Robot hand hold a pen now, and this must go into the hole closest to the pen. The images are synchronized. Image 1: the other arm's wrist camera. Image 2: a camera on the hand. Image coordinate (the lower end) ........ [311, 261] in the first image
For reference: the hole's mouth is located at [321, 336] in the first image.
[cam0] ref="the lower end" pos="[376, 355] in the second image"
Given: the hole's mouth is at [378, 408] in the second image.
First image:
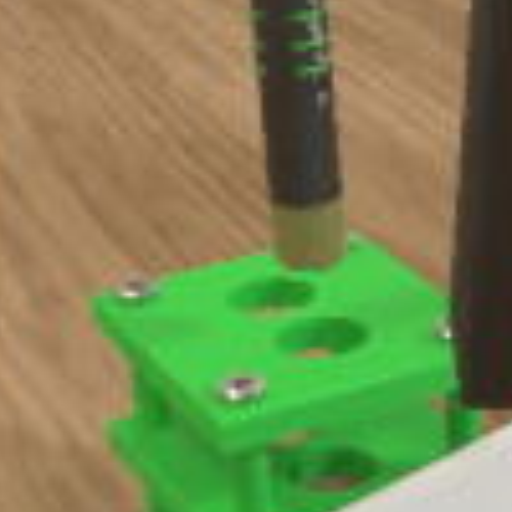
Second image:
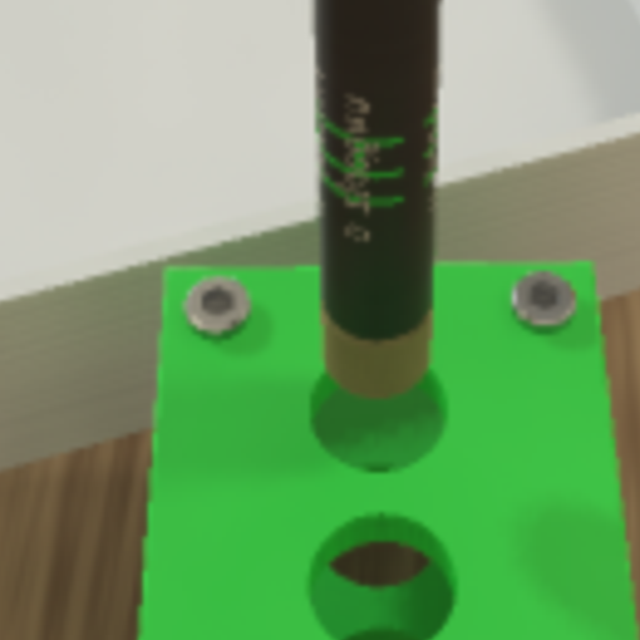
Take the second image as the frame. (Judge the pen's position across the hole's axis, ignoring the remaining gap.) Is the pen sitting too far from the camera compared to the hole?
No
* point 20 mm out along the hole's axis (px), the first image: [309, 200]
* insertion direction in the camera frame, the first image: [0.10, 0.89, 0.45]
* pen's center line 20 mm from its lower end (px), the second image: [377, 217]
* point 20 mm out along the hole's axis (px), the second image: [379, 279]
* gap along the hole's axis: 11 mm
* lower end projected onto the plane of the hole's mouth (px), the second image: [376, 422]
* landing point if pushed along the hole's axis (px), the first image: [318, 332]
